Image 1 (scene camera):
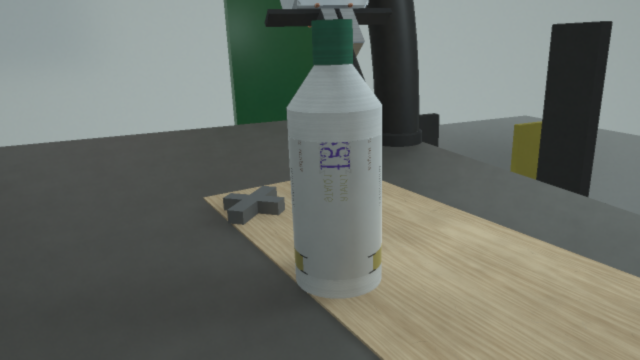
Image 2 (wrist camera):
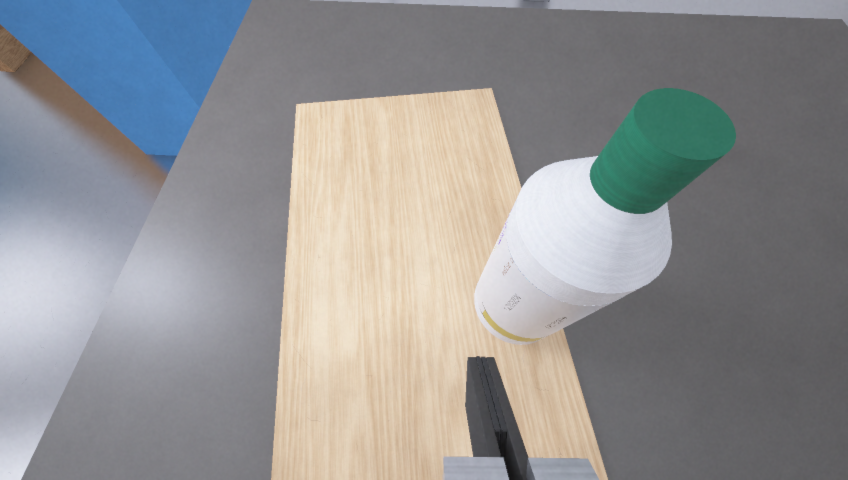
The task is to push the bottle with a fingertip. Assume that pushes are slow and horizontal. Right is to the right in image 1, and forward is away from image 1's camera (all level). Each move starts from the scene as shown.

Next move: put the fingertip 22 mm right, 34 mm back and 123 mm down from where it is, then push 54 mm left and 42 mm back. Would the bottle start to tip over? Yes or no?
No

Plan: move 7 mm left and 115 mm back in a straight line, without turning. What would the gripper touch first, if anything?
The bottle
